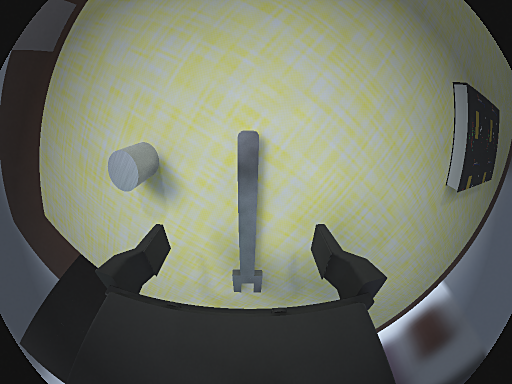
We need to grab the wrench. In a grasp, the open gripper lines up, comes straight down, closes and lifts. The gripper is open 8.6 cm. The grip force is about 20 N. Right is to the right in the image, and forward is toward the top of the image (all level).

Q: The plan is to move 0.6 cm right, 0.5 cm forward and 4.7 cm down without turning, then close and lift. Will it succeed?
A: Yes
